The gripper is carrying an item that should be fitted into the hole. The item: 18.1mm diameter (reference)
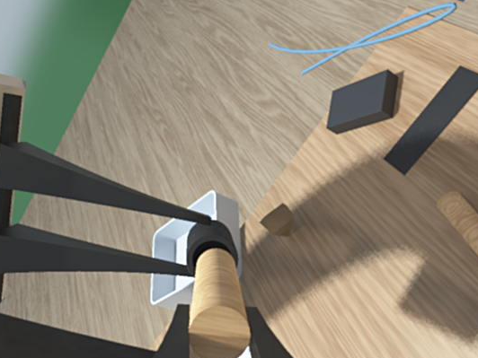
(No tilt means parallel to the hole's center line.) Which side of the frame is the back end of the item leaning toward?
Left

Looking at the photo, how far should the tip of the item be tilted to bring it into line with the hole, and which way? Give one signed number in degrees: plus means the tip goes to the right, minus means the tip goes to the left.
-2°

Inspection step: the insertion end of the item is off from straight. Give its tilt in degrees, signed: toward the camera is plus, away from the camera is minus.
-4°

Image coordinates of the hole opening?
(212, 259)

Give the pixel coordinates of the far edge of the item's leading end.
(218, 286)

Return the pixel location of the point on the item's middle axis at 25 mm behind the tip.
(216, 281)

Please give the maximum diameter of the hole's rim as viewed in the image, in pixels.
40

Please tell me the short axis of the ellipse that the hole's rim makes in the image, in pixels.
38

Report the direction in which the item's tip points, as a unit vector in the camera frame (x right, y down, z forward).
[0.06, -0.18, 0.98]

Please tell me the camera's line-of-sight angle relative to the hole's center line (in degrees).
16

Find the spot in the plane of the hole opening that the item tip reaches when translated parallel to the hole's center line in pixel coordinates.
(214, 259)

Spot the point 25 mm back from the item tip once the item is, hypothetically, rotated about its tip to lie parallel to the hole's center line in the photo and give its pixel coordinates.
(218, 285)
